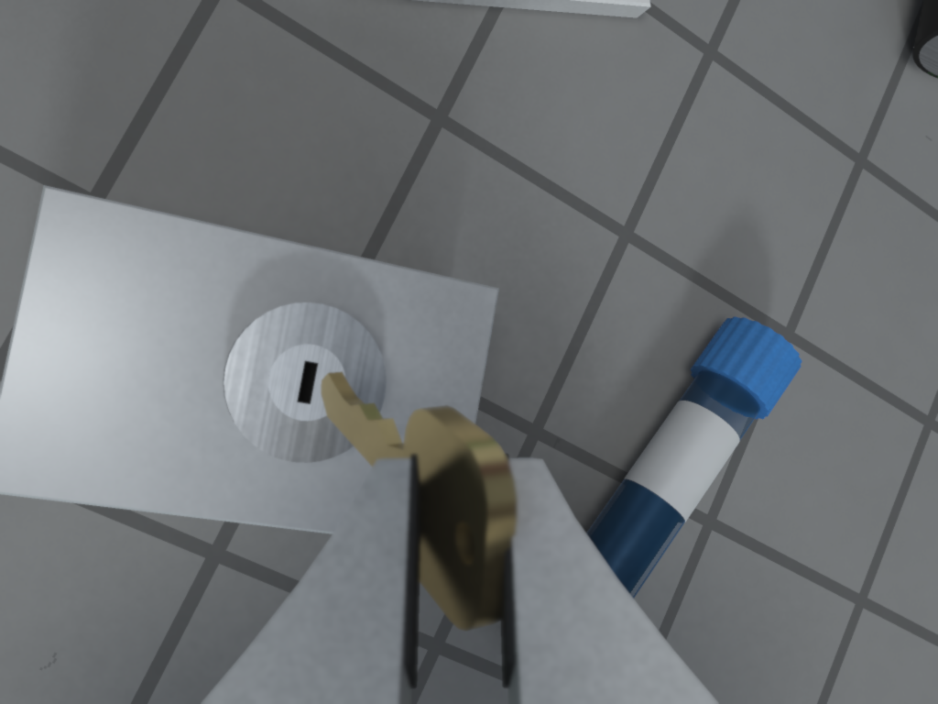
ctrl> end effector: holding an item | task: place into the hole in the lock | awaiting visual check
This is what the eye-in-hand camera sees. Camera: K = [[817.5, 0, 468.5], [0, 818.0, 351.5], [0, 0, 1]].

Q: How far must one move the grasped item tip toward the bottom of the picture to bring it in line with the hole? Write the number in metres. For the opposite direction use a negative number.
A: 0.000

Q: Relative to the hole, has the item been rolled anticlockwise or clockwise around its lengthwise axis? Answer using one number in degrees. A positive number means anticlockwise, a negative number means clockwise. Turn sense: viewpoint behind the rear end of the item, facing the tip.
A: +13

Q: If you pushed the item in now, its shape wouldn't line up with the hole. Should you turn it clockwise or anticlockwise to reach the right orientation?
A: Turn it clockwise.

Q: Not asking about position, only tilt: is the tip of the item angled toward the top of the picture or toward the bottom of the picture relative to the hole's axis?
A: up

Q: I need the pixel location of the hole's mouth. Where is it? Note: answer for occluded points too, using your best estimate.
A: [307, 382]

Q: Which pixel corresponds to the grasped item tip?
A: [328, 386]

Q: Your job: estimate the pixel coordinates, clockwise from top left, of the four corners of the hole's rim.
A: [304, 360], [318, 363], [310, 404], [296, 402]

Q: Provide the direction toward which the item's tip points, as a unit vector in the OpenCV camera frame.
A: [-0.45, -0.28, 0.85]

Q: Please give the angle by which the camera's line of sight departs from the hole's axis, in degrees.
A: 7

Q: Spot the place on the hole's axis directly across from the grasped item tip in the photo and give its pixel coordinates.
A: [323, 385]

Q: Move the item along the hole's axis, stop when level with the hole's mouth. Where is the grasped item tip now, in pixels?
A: [311, 383]
